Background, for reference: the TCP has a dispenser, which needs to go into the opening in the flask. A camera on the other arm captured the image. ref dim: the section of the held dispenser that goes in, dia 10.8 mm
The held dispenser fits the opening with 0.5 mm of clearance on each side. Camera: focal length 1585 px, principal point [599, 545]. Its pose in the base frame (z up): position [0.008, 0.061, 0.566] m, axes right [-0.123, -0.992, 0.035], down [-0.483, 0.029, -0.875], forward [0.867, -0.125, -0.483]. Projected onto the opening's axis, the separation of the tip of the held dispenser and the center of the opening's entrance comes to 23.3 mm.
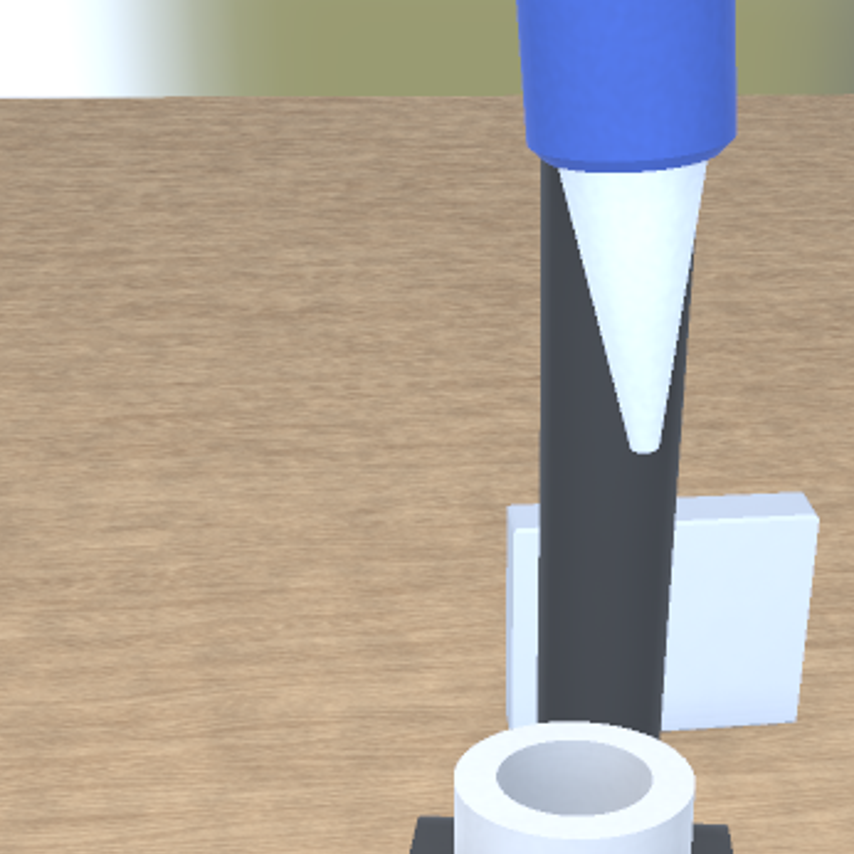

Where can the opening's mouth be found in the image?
[574, 776]
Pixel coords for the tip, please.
[644, 447]
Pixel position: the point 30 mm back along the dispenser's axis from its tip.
[627, 40]
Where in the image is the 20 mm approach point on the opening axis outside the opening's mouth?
[582, 528]
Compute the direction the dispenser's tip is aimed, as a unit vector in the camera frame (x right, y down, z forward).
[0.05, 0.89, 0.45]
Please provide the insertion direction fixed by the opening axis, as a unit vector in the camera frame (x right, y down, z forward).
[-0.03, 0.94, 0.35]
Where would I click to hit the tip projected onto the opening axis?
[583, 484]
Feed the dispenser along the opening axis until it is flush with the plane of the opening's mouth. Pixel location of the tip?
[632, 721]
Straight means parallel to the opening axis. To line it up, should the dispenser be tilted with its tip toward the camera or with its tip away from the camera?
Tilt it 6° with its tip toward the camera.
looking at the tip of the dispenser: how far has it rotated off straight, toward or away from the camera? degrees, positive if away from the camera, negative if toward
+6°
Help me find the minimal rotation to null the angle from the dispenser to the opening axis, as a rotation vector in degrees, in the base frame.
[6, 6, -1]
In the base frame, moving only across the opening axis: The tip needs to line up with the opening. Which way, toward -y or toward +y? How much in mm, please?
+y, 6 mm
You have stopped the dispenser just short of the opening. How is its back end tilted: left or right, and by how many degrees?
Left, 5°
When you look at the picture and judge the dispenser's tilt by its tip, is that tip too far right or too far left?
The tip is too far right.
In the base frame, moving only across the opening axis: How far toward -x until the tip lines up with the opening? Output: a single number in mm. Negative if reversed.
9
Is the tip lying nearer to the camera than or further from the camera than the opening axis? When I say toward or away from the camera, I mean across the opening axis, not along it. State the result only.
further
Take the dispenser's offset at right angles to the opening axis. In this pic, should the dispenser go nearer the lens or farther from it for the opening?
Nearer
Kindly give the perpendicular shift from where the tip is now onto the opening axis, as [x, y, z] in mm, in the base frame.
[-8.8, 5.8, 1.4]
